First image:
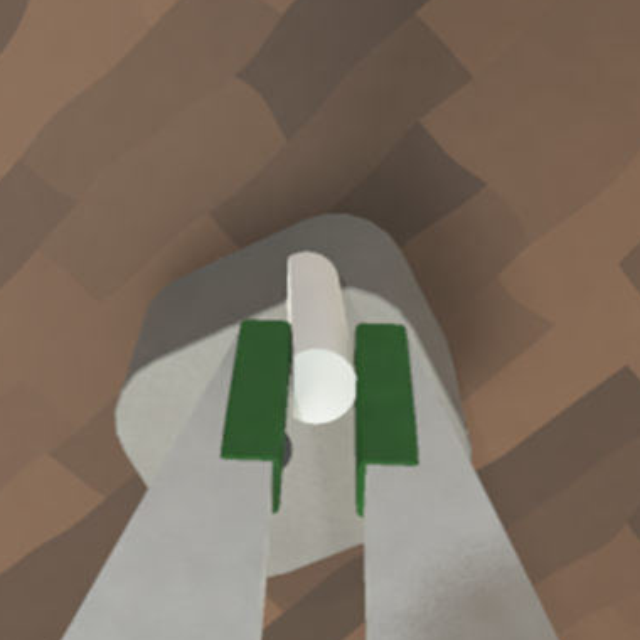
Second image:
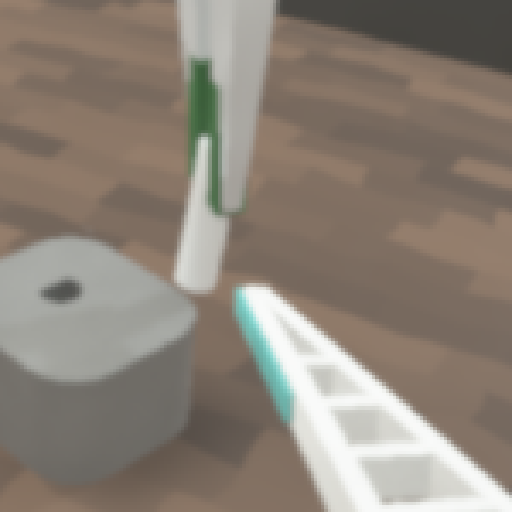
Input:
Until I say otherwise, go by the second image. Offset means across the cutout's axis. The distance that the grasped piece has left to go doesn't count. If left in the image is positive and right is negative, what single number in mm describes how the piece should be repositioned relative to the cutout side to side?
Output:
+30.4 mm
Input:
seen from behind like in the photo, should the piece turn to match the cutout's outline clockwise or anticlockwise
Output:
anticlockwise
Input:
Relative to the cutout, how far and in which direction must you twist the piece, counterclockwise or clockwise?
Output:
Twist it 27.8° counterclockwise.
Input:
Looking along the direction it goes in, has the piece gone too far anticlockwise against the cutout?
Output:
No
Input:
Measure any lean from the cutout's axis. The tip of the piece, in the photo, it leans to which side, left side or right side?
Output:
left
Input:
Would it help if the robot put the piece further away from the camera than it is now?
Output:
No
